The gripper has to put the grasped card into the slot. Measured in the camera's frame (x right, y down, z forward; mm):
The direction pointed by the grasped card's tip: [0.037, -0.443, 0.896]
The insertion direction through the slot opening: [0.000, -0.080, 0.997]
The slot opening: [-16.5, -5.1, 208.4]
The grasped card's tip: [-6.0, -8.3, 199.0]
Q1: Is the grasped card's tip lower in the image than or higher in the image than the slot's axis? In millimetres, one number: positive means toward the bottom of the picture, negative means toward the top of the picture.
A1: -4.0
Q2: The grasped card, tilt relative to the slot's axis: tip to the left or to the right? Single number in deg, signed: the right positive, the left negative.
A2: 2
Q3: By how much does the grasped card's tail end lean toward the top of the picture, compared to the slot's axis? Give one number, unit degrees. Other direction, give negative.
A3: -22
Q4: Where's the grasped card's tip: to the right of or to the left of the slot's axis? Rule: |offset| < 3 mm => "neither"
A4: right
